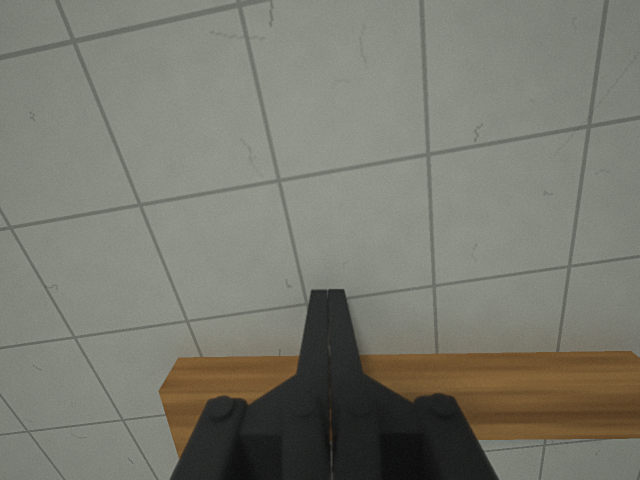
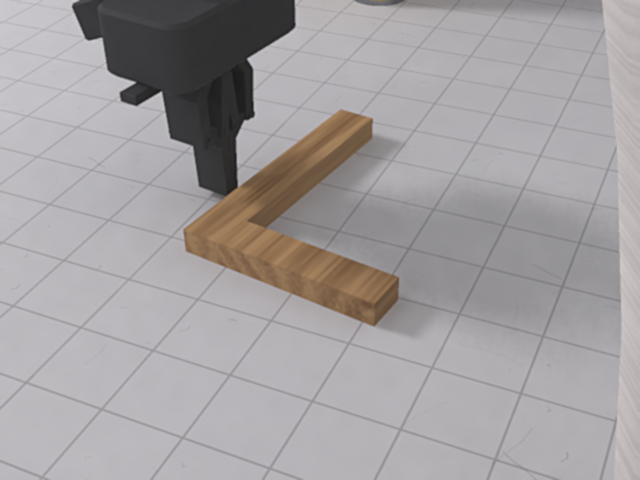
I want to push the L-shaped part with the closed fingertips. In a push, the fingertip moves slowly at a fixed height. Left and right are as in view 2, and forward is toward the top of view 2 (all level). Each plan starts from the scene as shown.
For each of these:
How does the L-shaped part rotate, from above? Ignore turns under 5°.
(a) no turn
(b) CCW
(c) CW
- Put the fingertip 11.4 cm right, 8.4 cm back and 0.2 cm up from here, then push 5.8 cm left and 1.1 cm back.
c
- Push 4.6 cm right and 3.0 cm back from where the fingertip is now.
a
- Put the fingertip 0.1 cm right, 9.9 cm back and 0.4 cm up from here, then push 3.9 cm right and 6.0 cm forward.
a
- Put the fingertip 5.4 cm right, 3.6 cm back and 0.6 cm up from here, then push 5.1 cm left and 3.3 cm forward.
a
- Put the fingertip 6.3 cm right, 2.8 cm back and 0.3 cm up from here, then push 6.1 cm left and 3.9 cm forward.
b
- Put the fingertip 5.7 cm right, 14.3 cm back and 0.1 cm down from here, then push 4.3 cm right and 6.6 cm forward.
b
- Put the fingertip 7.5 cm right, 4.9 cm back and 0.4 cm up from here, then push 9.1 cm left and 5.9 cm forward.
a
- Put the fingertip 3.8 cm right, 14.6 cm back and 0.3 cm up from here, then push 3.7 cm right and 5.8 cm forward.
b
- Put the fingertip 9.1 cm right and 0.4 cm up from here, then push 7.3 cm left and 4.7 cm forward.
b
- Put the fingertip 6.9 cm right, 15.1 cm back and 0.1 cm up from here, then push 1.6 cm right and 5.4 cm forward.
b
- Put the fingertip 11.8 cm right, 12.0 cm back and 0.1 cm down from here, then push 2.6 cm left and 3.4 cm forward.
a
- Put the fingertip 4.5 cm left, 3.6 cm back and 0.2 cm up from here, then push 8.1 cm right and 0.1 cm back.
b
